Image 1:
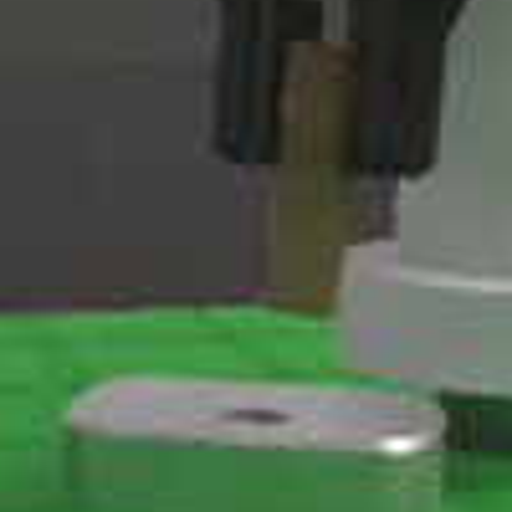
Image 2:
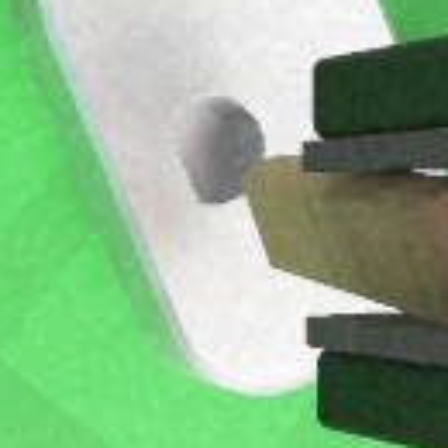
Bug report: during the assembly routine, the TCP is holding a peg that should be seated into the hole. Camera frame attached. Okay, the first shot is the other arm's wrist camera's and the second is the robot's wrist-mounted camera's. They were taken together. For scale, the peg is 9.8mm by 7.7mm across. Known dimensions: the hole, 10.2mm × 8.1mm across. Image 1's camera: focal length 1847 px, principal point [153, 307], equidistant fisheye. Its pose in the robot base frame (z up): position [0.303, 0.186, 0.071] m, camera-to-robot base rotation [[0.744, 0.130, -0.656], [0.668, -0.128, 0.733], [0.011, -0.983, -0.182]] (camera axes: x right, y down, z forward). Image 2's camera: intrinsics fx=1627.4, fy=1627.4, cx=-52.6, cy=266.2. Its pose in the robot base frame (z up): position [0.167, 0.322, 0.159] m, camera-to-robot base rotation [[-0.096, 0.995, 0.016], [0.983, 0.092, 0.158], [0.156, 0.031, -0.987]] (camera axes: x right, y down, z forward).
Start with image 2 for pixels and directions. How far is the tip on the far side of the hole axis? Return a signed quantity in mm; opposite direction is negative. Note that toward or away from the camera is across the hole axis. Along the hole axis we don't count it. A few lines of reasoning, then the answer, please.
Image 2: tip at [284, 212], hole at [212, 150]
Image 1: tip at [300, 311], hole at [253, 417]
Let g be the gap along the axis, d the offset away from image 2's camera, and s the offset downward in image 2
s ≈ 5.9 mm
In image 2 it looks 5.4 mm out along the axis: 0.31 g + 0.95 d - 0.06 s = 5.4
In image 1 it looks 13.7 mm out along the axis: 0.97 g + 0.21 d - 0.12 s = 13.7
Solving: g = 14.6 mm, d = 1.3 mm
So: 1.3

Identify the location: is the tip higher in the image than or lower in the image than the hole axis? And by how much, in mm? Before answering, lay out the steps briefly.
Tip at [284, 212], hole at [212, 150]
Gap along the axis ≈ 14.5 mm
Pushed straight in, it lands at [228, 212]
Its miss has a component of 63.2 px toward the bottom of the picture
Scale that way ≈ 10.7 px/mm
Offset = 63.2 / 10.7 = 5.9 mm
So: 5.9 mm lower

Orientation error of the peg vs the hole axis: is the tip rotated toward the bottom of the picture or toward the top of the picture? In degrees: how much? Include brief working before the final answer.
Tip at [284, 212]
20 mm back along its center line: [385, 235]
If it were straight, that would be at [383, 211]
The difference has a component of 24.5 px toward the bottom of the picture
At about 13.74 px/mm, that's 24.5 / 13.74 = 1.8 mm
Its tail end leans asin(1.8 / 20) = 5° that way, so its tip points toward the top of the picture
So: 5° up

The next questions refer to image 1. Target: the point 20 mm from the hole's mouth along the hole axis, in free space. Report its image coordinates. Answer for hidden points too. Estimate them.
[257, 266]

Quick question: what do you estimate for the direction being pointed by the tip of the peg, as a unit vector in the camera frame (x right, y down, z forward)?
[-0.09, 0.97, 0.22]

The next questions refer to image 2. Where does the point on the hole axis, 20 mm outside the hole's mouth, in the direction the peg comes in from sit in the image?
[290, 140]

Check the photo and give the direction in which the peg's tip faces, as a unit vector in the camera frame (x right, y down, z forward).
[-0.17, -0.12, 0.98]

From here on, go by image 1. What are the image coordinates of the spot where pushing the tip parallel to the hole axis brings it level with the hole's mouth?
[297, 421]
